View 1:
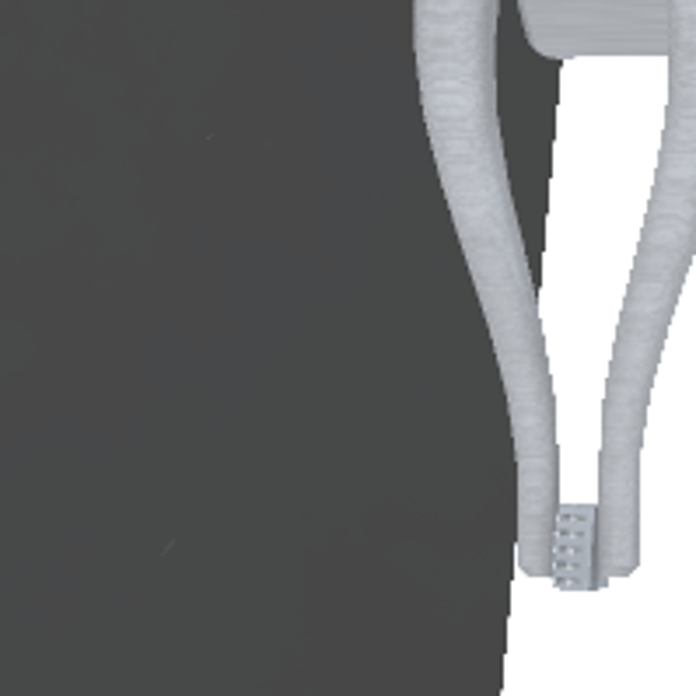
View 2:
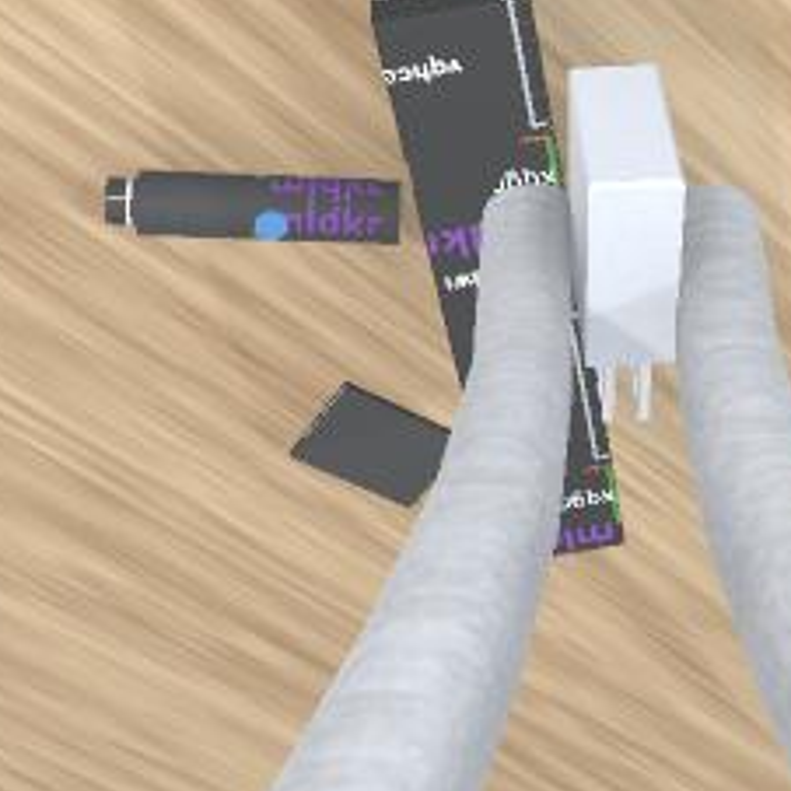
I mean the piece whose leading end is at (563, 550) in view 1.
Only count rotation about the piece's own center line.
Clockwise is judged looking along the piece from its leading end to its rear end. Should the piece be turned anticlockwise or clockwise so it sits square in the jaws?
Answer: Anticlockwise

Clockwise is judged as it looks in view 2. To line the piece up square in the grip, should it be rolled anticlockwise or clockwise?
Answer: Clockwise

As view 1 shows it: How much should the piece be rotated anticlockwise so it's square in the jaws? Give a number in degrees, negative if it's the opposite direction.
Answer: +5
